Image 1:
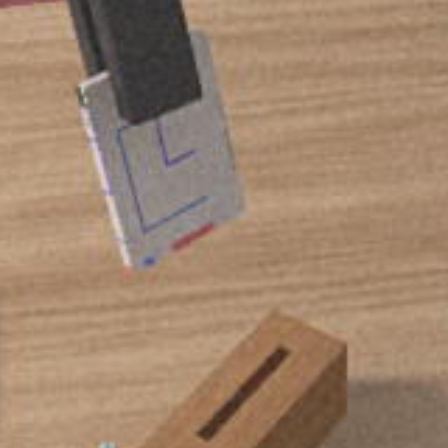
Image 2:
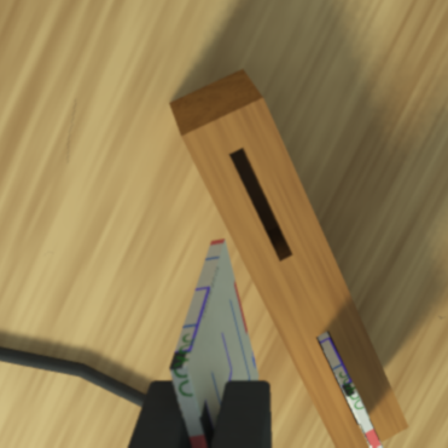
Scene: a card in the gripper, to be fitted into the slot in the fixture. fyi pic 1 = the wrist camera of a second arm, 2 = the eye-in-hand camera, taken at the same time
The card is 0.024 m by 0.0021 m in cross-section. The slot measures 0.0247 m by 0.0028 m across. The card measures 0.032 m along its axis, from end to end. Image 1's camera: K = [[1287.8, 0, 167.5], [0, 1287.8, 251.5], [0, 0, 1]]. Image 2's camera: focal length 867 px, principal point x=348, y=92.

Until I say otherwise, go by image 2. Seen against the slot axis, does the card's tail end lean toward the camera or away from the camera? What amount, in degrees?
toward, 7°

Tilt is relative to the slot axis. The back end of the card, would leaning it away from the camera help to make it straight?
Yes

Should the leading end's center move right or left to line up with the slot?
right

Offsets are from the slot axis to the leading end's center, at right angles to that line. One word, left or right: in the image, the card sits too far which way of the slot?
left

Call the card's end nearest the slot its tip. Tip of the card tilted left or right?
Right

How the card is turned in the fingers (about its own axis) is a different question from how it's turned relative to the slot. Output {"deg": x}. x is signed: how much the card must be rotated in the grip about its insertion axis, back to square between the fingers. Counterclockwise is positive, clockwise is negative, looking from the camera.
{"deg": -10}

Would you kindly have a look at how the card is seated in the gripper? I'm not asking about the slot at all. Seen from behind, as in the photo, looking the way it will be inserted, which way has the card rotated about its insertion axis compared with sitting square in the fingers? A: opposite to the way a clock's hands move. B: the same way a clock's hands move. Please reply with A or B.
A

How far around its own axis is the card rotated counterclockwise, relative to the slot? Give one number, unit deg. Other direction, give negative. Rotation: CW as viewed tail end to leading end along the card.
-11

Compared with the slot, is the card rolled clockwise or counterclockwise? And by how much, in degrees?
clockwise, 11°

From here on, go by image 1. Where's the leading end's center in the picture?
x=188, y=241

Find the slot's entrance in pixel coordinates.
x=245, y=392

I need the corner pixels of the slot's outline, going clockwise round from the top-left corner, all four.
x=279, y=345, x=292, y=351, x=208, y=442, x=194, y=434

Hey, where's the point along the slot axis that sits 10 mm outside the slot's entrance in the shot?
x=242, y=352

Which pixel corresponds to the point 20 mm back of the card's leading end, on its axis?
x=160, y=129

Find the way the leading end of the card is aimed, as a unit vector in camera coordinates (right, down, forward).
[0.23, 0.87, 0.44]

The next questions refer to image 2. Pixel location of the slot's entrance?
x=262, y=206

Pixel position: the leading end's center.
x=235, y=309

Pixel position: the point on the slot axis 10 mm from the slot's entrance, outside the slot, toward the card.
x=274, y=229

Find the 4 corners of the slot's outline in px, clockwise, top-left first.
x=228, y=154, x=243, y=147, x=293, y=255, x=279, y=261

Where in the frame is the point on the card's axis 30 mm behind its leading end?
x=204, y=443

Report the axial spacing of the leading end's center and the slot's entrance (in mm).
29 mm

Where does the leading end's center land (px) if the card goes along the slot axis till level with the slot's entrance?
x=206, y=226

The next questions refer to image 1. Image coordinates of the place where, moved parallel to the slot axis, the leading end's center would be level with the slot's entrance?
x=201, y=361
